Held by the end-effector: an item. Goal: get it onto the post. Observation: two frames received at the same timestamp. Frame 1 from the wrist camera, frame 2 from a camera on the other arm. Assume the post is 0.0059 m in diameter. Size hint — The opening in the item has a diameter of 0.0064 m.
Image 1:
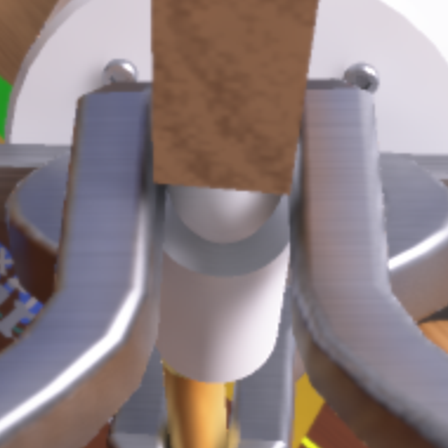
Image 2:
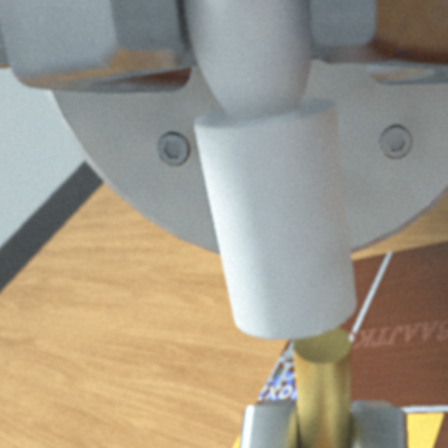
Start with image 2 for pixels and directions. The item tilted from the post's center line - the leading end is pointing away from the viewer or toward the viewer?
toward
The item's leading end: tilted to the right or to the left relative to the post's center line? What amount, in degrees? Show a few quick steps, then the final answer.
Leading end at [296, 312]
20 mm back along its center line: [261, 89]
If it were straight, that would be at [280, 109]
The difference has a component of 20.5 px to the left
At about 12.8 px/mm, that's 20.5 / 12.8 = 1.6 mm
Its rear end leans asin(1.6 / 20) = 5° that way, so its leading end points to the right
Answer: 5° right
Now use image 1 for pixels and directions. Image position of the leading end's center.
[214, 326]
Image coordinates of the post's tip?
[192, 354]
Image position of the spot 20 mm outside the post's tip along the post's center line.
[179, 191]
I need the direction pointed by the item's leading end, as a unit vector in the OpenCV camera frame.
[-0.05, 0.68, 0.73]
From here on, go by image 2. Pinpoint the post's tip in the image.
[321, 343]
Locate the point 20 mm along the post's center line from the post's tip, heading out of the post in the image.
[314, 159]
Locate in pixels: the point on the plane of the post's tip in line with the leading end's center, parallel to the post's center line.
[298, 342]
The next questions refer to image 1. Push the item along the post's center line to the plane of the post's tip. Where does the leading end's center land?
[216, 356]
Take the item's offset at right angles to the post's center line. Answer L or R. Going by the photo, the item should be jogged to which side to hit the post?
L
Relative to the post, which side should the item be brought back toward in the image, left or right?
Left
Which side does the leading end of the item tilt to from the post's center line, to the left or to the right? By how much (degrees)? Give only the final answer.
3° left
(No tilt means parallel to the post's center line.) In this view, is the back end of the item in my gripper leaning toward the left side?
No
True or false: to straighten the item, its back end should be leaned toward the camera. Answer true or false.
false
